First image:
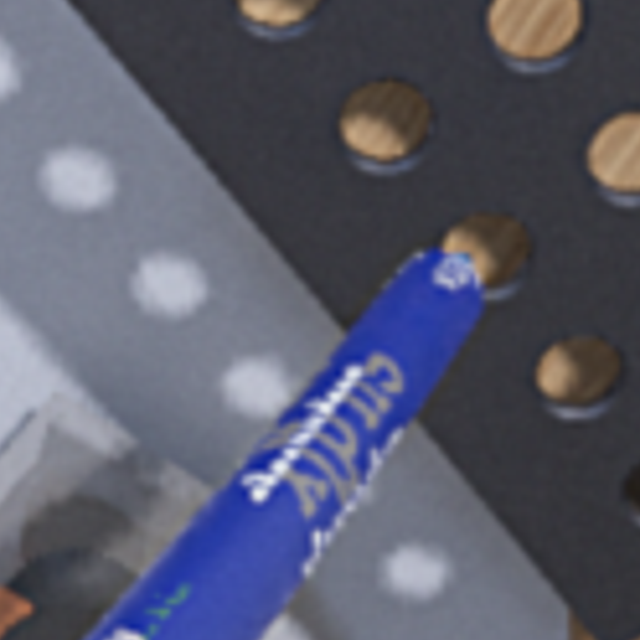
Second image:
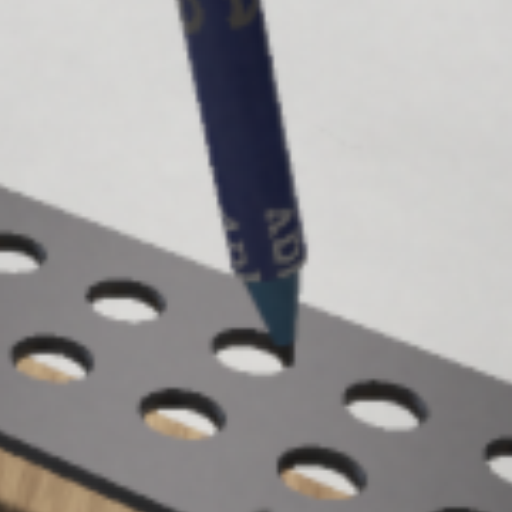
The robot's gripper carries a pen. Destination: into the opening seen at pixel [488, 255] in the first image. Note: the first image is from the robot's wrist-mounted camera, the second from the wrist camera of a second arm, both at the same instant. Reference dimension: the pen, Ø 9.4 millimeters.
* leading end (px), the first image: (467, 256)
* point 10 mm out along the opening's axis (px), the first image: (496, 297)
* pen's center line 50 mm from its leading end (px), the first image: (350, 414)
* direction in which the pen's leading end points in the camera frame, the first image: [0.44, -0.21, 0.87]
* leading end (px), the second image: (289, 364)
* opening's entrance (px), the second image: (321, 472)
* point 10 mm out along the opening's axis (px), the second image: (337, 408)
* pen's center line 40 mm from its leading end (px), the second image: (232, 70)
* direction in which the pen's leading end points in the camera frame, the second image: [0.26, 0.82, 0.51]
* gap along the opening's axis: 13 mm
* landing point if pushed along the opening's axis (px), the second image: (271, 446)
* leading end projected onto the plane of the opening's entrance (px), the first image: (457, 203)
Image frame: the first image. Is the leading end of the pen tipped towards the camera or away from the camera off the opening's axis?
away
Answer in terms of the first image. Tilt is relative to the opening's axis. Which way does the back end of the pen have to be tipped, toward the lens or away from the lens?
Away from the lens
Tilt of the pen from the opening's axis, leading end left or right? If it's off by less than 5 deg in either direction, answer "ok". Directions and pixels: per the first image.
right
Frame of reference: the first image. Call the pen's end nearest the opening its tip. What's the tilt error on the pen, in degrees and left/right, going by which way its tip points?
14° right
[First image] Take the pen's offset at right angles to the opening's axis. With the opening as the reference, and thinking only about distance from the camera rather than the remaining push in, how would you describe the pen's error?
Closer to the camera than the target
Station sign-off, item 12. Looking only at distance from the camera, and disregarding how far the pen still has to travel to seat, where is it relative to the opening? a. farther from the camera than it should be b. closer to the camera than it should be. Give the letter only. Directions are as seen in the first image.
b
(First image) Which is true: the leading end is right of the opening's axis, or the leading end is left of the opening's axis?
left
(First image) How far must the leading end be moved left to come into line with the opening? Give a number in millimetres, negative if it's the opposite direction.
-2
